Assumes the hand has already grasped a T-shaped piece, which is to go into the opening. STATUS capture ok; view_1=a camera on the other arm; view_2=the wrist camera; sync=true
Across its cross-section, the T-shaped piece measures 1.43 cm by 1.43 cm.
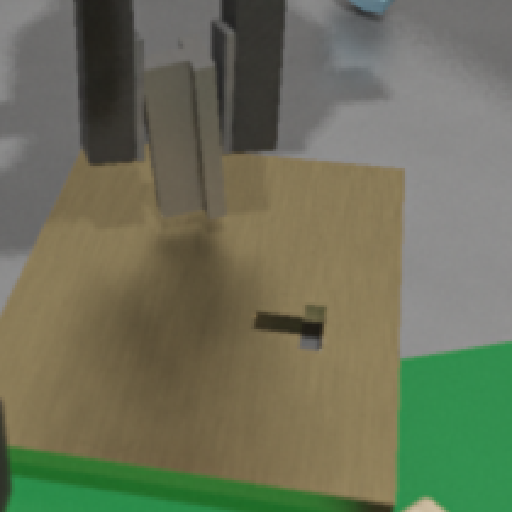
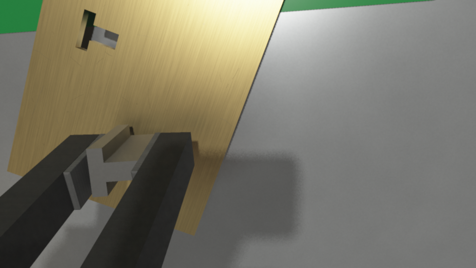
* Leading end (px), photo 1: [189, 204]
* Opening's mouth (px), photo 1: [289, 324]
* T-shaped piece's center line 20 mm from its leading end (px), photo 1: [180, 130]
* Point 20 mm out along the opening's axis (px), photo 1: [299, 244]
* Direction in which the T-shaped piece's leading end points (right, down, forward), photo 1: [0.15, 0.66, 0.74]
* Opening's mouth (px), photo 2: [98, 35]
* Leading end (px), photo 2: [138, 142]
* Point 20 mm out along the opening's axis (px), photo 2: [72, 33]
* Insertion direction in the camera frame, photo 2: [0.03, -0.25, 0.97]
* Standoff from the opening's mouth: 5 mm
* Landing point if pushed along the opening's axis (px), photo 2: [142, 138]
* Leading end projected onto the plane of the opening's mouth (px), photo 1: [188, 222]
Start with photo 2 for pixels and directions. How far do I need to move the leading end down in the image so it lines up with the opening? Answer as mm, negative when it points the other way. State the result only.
-42
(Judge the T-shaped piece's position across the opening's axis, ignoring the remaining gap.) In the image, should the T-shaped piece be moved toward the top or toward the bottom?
Top
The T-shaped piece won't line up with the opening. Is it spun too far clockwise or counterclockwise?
It's spun 23° too far counterclockwise.
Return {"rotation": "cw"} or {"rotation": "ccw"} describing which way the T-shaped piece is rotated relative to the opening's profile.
{"rotation": "ccw"}
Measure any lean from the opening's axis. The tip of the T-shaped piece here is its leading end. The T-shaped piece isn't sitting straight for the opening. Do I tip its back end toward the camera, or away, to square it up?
Away
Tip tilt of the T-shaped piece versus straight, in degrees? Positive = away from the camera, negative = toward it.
+8°
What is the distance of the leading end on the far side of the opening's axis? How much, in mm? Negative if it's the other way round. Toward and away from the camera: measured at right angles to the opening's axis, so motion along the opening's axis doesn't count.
0
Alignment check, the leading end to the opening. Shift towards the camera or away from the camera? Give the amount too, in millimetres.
0 mm
